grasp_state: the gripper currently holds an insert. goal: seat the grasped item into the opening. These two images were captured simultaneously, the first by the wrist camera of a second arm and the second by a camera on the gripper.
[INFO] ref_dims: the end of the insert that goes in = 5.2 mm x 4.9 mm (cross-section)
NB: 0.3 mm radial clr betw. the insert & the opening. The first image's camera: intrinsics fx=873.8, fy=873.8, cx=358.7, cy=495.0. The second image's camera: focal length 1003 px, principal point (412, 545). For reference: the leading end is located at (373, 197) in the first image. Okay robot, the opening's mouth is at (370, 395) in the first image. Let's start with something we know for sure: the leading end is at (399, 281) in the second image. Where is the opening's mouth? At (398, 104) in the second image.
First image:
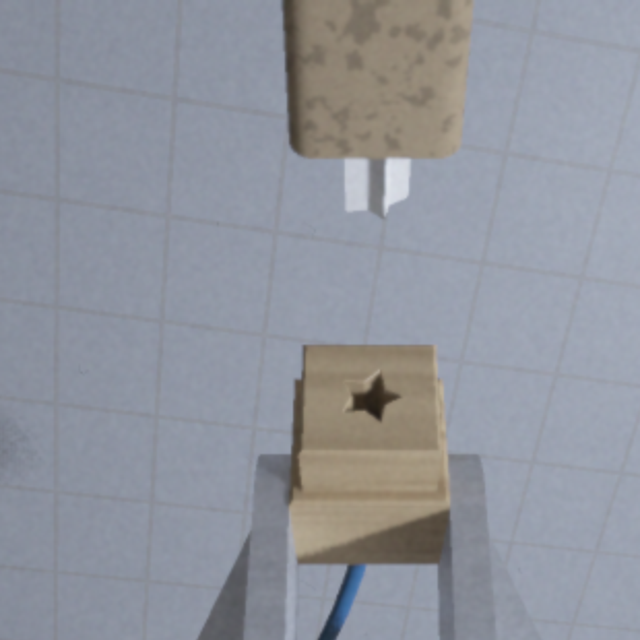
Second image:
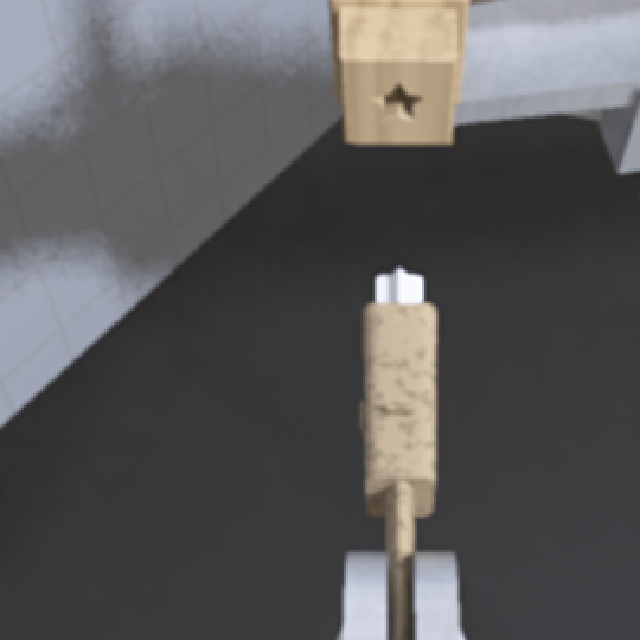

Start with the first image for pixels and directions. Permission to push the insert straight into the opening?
Yes. It's lined up and straight, so push it straight in.

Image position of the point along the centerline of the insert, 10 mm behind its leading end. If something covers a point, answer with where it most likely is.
(375, 84)

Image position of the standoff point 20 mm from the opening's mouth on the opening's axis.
(372, 258)

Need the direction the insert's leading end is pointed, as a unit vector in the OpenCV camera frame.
[0.00, 0.49, 0.87]

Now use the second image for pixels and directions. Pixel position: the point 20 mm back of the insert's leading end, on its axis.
(399, 433)

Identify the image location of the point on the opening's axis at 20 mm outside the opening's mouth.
(399, 234)

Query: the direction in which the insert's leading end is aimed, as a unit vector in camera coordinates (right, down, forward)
[-0.01, -0.94, 0.34]

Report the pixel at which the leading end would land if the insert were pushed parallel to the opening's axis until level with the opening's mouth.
(398, 104)

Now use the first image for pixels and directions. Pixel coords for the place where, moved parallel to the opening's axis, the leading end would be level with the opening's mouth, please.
(370, 395)
